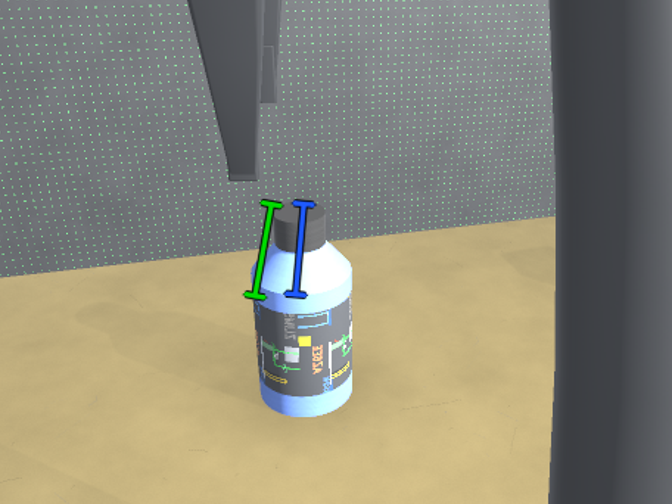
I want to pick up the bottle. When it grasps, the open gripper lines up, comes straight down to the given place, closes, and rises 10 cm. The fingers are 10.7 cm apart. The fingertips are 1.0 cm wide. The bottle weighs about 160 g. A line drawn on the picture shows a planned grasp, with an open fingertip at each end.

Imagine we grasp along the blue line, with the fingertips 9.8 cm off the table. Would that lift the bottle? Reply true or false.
true
